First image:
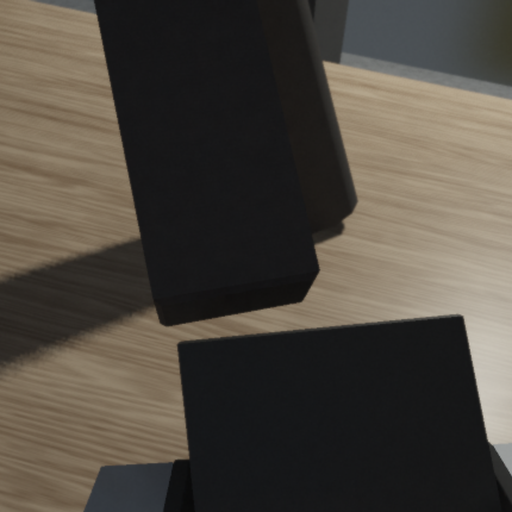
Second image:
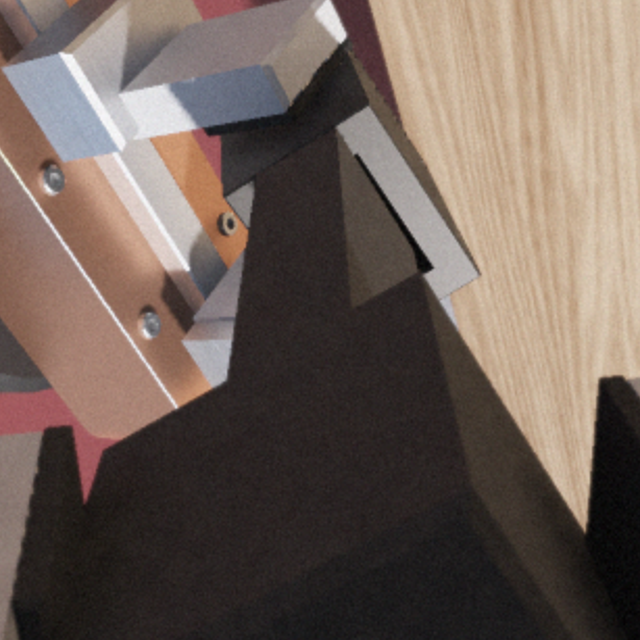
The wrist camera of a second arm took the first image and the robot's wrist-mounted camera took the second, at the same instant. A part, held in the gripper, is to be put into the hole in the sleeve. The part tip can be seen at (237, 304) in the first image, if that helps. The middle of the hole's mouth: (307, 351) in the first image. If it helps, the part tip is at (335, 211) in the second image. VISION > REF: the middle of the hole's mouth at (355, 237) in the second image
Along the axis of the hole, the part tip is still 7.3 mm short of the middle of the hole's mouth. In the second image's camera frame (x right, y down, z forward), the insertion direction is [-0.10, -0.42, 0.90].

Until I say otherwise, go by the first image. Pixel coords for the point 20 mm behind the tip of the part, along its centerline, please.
(206, 160)

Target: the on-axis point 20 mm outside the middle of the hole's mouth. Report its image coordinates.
(286, 207)

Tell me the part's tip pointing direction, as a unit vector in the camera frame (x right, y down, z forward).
[0.22, 0.97, -0.14]

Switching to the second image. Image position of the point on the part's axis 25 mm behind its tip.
(340, 280)

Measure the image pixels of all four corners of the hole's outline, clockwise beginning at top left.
(273, 205), (357, 152), (434, 268), (354, 317)

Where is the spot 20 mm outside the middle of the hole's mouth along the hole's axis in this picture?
(373, 298)

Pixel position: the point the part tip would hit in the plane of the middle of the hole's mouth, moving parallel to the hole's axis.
(330, 192)

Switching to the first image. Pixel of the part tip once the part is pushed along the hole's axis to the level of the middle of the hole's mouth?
(244, 359)

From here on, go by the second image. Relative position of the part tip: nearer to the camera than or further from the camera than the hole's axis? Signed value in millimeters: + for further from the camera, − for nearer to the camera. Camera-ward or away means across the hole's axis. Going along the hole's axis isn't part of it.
-7.9

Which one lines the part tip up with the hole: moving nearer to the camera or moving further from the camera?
further

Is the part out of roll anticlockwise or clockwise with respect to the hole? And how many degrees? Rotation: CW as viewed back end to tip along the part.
clockwise, 1 deg

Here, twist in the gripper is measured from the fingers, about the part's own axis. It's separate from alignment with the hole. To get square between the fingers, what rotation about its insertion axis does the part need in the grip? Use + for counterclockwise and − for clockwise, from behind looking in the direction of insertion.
-29°

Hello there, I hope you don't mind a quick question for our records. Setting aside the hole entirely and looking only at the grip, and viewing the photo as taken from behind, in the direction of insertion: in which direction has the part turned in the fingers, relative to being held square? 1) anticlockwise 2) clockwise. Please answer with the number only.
1

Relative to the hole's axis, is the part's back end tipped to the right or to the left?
left

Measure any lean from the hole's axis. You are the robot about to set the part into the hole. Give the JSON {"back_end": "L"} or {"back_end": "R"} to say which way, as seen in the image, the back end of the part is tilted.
{"back_end": "L"}

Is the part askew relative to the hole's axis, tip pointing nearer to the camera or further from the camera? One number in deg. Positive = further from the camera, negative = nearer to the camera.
4

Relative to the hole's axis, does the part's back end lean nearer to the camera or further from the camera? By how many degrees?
nearer, 4 deg
